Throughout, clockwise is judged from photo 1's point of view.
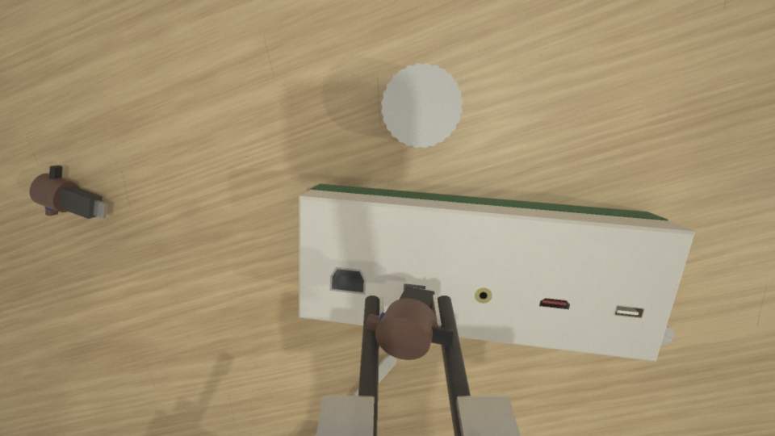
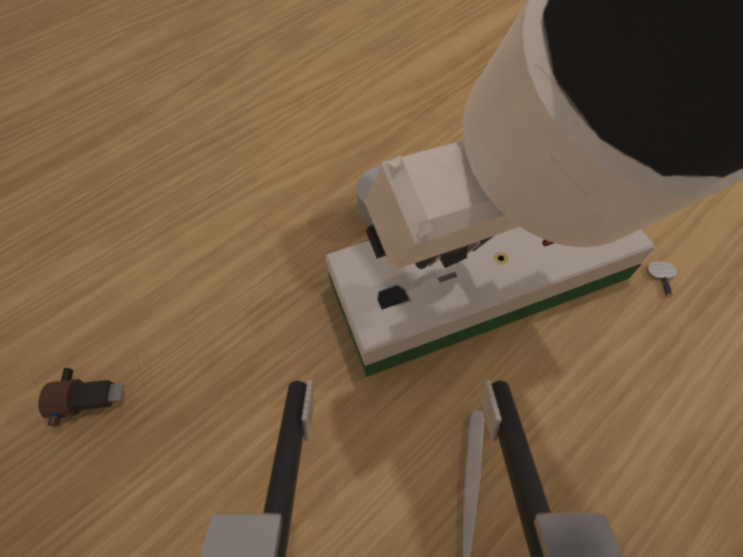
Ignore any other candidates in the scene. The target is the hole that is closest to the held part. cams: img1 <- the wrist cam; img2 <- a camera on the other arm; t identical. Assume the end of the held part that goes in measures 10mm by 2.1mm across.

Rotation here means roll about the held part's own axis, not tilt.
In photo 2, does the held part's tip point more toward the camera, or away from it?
Away
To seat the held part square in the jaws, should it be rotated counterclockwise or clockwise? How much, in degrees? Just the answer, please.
3.4° counterclockwise
